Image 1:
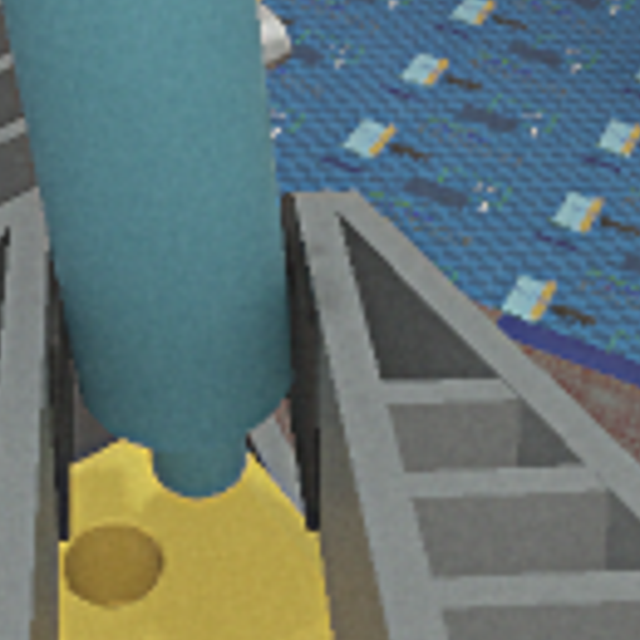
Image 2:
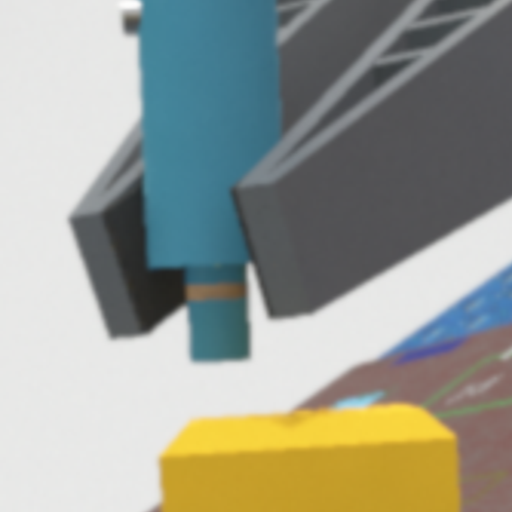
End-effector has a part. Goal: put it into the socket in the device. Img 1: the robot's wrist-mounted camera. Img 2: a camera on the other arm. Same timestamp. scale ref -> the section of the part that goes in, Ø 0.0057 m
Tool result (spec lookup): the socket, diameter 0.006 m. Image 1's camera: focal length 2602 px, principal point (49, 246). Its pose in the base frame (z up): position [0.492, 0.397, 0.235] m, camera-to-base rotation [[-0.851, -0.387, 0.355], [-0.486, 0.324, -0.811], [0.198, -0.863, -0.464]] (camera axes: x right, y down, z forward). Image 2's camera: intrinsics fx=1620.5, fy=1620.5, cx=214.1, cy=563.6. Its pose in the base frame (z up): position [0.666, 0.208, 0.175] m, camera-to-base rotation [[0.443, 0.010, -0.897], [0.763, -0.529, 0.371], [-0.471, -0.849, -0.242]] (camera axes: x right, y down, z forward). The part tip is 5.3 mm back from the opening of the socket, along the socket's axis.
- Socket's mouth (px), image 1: (112, 561)
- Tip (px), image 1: (200, 462)
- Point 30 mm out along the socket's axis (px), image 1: (69, 224)
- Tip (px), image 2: (220, 361)
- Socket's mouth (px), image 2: (294, 415)
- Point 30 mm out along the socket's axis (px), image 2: (274, 77)
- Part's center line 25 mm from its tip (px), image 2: (209, 76)
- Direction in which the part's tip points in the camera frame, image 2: [0.04, 0.98, 0.17]
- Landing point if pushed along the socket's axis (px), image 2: (224, 419)
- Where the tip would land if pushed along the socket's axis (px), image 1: (204, 515)

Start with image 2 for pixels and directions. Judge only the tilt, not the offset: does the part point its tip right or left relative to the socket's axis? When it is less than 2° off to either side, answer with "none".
none

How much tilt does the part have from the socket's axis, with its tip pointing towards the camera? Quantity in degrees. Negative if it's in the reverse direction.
-3.1

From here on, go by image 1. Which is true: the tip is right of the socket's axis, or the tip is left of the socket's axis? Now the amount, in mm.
Right, 6 mm

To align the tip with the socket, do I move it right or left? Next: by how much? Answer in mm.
Left, 6 mm

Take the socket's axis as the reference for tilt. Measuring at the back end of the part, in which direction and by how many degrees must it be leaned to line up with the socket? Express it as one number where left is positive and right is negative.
-2.6°
